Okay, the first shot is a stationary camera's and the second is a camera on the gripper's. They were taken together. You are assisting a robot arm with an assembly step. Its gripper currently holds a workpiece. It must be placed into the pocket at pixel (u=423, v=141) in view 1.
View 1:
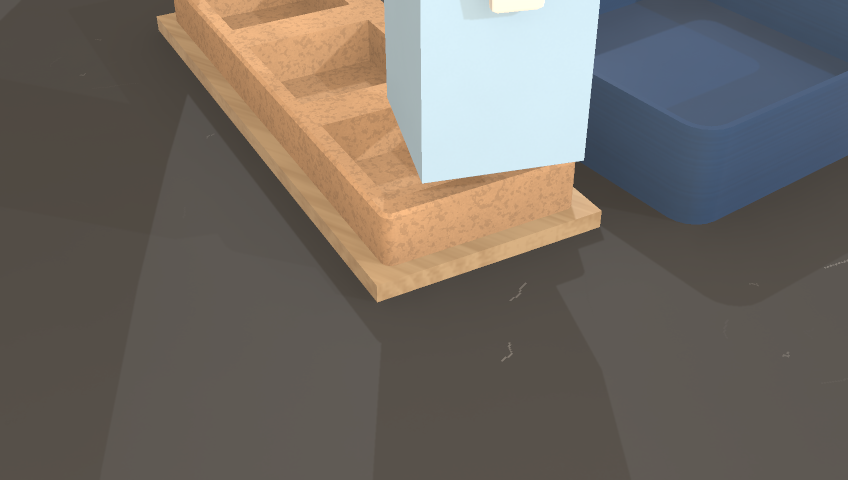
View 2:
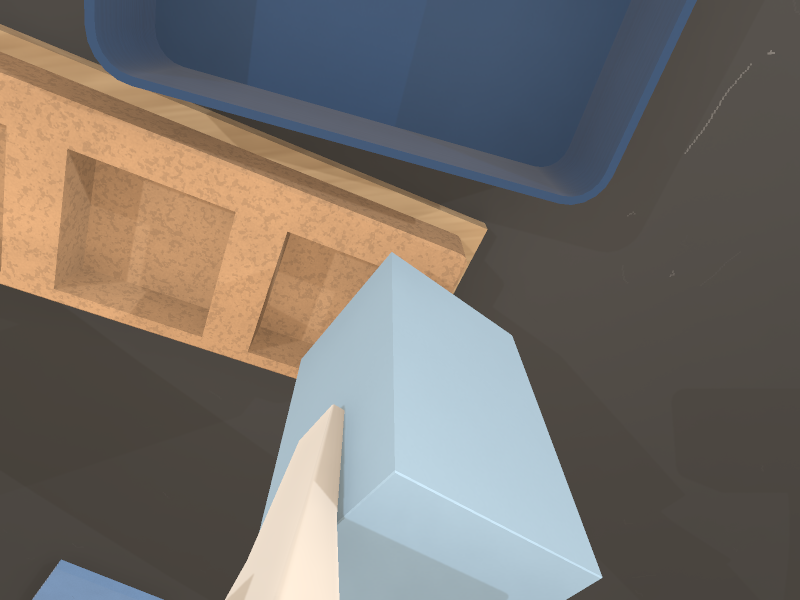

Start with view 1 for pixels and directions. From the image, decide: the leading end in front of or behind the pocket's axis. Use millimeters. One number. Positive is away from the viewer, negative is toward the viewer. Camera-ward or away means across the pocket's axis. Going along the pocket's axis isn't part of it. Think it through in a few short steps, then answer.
View 1: leading end at (481, 128), pocket at (423, 141)
View 2: leading end at (405, 347), pocket at (336, 320)
Let g be the gap along the axis, d the offset away from view 1's camera, and s the offset to the right in view 1
s ≈ 19.3 mm
In view 1 it looks 4.2 mm out along the axis: 0.86 g + 0.51 d - 0.02 s = 4.2
In view 2 it looks 4.1 mm out along the axis: 0.53 g - 0.53 d - 0.66 s = 4.1
Solving: g = 15.2 mm, d = -16.6 mm
So: -16.6
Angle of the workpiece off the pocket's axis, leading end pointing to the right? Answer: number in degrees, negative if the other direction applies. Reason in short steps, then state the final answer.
Leading end at (481, 128)
30 mm back along its center line: (483, 45)
If it were straight, that would be at (484, 43)
The difference has a component of 0.5 px to the left
At about 3.27 px/mm, that's 0.5 / 3.27 = 0.2 mm
Its tail end leans asin(0.2 / 30) = 0° that way
So: 0
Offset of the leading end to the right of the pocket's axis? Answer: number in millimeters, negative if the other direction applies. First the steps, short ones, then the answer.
Leading end at (481, 128), pocket at (423, 141)
Gap along the axis ≈ 15.2 mm
Pushed straight in, it lands at (480, 168)
Its miss has a component of 57.2 px to the right
Scale that way ≈ 2.97 px/mm
Offset = 57.2 / 2.97 = 19.3 mm
So: 19.3
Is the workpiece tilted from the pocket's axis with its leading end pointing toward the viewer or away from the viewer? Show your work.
Leading end at (481, 128)
30 mm back along its center line: (483, 45)
If it were straight, that would be at (484, 43)
The difference has a component of 1.8 px toward the viewer
At about 1.45 px/mm, that's 1.8 / 1.45 = 1.2 mm
Its tail end leans asin(1.2 / 30) = 2° that way, so its leading end points away from the viewer
So: Away
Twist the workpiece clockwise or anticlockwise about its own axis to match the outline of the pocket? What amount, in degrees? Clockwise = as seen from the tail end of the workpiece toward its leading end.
15° anticlockwise
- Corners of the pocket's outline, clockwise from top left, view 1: (321, 125), (452, 91), (529, 157), (389, 199)
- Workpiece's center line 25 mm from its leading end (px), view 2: (408, 396)
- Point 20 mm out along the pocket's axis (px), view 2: (329, 351)
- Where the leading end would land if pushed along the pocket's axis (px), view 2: (405, 323)
